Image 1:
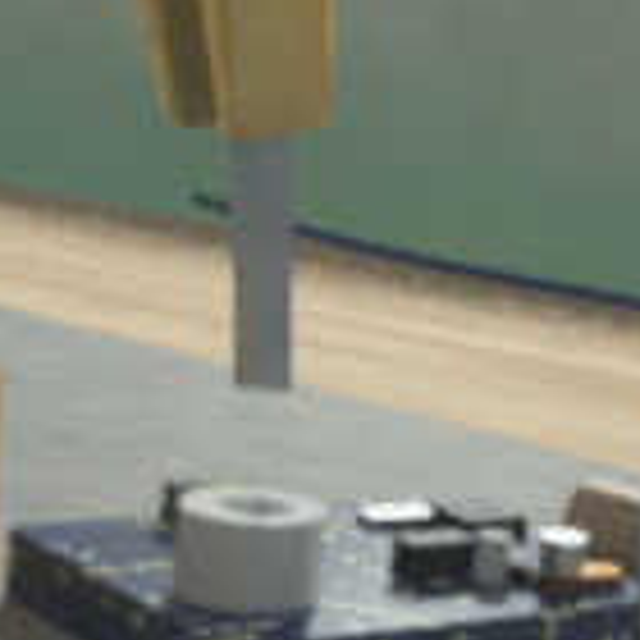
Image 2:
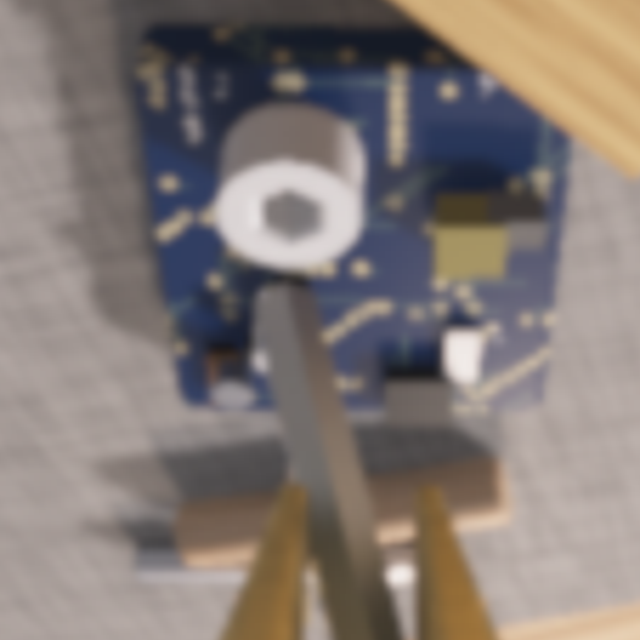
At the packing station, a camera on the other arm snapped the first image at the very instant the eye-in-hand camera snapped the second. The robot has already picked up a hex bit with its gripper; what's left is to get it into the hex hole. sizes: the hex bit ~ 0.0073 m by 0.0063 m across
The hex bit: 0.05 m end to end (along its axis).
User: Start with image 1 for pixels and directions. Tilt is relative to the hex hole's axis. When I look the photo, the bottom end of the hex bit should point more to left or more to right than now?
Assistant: left
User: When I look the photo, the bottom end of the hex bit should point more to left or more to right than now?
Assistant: left
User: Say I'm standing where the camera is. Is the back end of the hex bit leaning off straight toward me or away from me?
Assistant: Away
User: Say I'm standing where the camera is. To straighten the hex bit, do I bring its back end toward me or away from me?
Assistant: Toward
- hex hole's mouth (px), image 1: (254, 505)
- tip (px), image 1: (263, 390)
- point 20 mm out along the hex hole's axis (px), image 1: (270, 327)
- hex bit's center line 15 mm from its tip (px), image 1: (262, 252)
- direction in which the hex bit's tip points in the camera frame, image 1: [0.01, 1.00, 0.03]
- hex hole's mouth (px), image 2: (288, 216)
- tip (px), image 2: (284, 303)
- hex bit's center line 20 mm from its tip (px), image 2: (321, 457)
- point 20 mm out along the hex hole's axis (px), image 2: (280, 355)
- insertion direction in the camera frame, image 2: [-0.04, -0.60, 0.80]
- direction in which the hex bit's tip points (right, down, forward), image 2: [-0.25, -0.60, 0.76]
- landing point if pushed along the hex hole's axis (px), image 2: (290, 216)
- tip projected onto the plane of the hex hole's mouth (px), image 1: (253, 505)
